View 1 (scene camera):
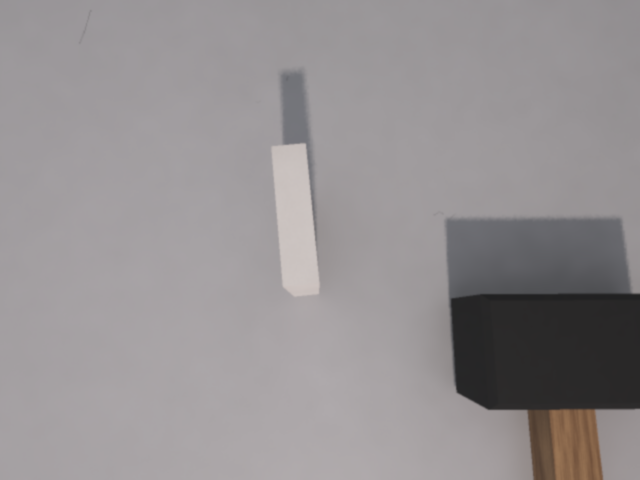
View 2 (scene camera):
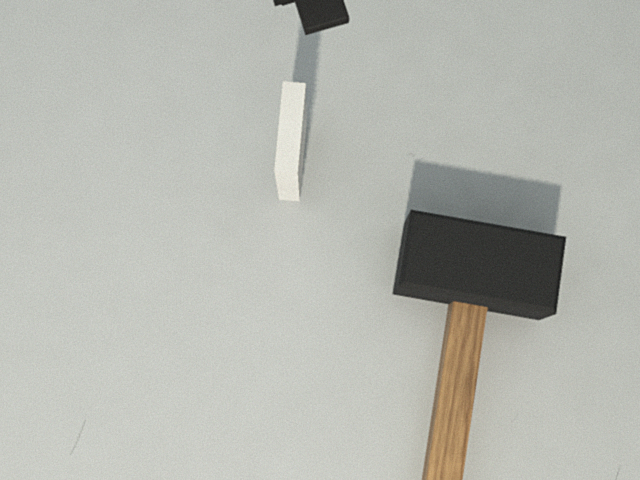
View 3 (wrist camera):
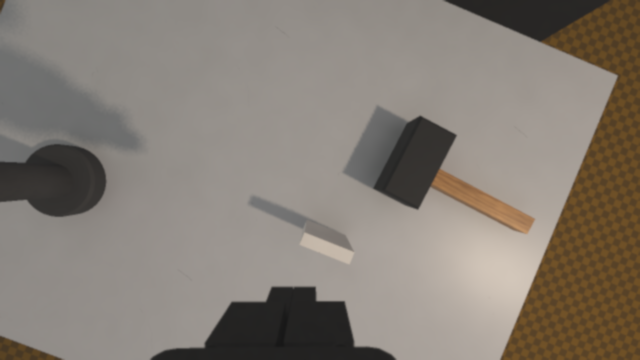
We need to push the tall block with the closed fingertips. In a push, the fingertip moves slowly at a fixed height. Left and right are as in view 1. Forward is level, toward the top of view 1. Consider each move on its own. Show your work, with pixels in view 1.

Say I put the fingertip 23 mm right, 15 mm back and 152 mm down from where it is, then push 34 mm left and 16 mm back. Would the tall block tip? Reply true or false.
Center of mass: [299, 232]
Path: [353, 195] to [272, 232]
The push is 61 mm up, and the edge of the base is 8 mm past the center of mass.
Tipping takes table friction over about 0.1, and most tables have more.
Answer: true

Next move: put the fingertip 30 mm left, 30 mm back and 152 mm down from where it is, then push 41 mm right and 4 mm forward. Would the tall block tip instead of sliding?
Center of mass: [299, 232]
Path: [225, 229] to [323, 220]
The push is 61 mm up, and the edge of the base is 7 mm past the center of mass.
Tipping takes table friction over about 0.1, and most tables have more.
Answer: Yes
